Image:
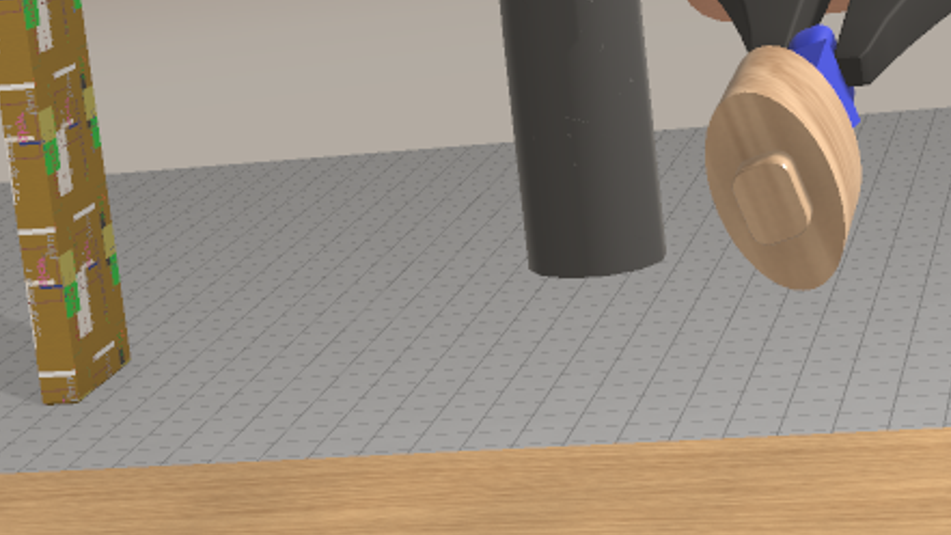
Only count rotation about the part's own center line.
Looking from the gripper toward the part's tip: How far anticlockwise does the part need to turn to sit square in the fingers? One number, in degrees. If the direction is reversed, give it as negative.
15.6
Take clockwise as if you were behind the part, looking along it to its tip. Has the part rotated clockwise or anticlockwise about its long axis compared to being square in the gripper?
Clockwise
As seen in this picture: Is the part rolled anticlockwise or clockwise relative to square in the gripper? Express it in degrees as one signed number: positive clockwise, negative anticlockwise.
-15.6
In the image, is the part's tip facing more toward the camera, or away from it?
Toward
